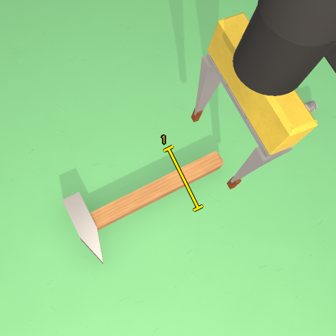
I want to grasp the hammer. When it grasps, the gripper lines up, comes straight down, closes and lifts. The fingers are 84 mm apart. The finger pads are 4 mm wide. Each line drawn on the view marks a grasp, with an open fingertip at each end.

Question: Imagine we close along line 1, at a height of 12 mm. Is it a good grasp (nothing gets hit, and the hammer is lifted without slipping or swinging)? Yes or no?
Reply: No
